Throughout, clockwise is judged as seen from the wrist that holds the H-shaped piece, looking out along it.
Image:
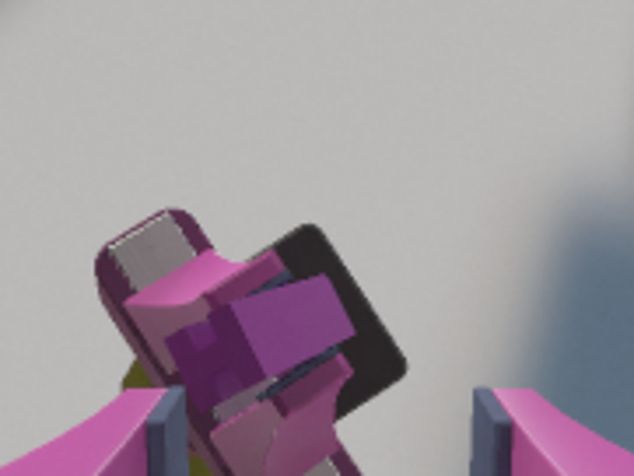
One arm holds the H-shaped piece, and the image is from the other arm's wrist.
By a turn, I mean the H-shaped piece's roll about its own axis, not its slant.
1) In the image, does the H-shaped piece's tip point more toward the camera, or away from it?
Toward
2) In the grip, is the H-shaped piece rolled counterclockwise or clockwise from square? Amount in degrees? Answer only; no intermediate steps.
5.9 deg counterclockwise
